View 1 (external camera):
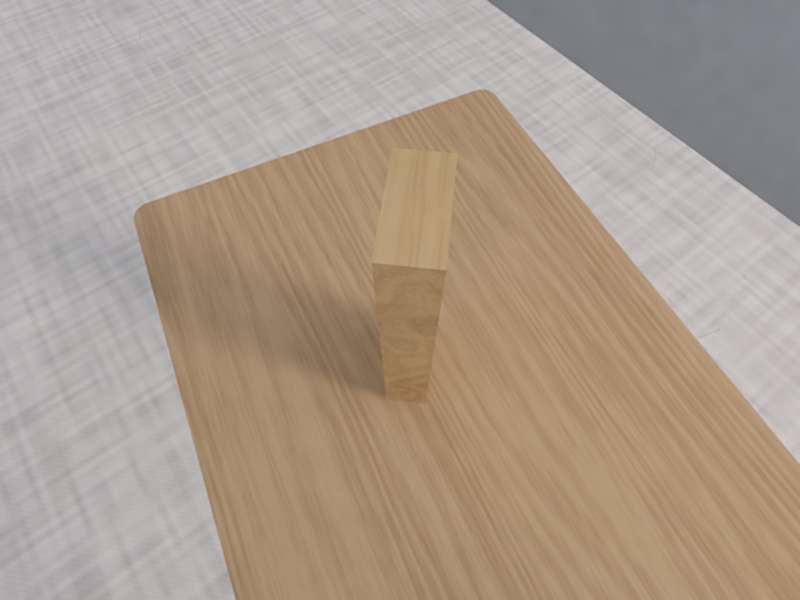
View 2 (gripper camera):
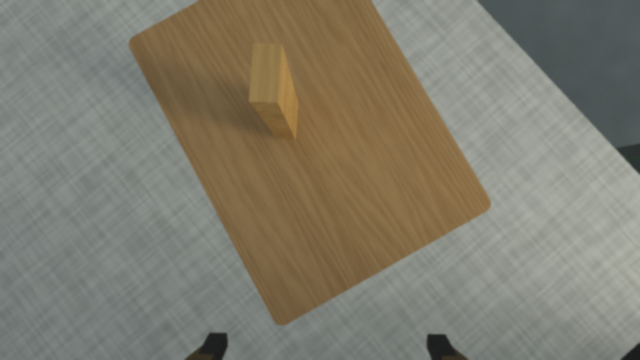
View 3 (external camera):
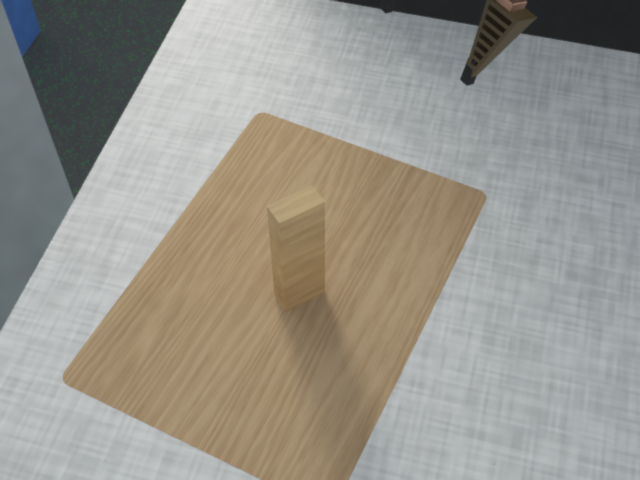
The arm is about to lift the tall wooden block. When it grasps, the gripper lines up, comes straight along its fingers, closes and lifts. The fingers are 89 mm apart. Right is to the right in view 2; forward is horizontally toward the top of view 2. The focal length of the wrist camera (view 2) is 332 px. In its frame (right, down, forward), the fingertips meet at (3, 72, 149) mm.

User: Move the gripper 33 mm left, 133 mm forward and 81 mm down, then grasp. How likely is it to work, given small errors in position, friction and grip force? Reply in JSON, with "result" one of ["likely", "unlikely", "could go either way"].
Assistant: {"result": "likely"}

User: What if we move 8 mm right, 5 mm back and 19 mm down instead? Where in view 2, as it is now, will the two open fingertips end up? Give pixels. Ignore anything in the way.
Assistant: (254, 334) and (430, 335)

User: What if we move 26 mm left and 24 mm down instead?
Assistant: (193, 320) and (362, 321)
